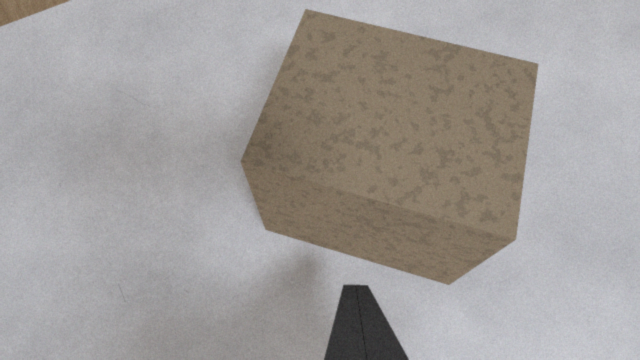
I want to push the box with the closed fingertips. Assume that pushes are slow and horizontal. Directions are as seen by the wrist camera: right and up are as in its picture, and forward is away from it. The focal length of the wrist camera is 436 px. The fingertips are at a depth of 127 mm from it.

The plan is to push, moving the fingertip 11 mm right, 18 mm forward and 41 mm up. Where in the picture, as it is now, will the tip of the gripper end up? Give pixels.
(382, 158)

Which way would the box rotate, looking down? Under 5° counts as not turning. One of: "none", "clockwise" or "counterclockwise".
none

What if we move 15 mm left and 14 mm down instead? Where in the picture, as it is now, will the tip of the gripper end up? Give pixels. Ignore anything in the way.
(304, 343)
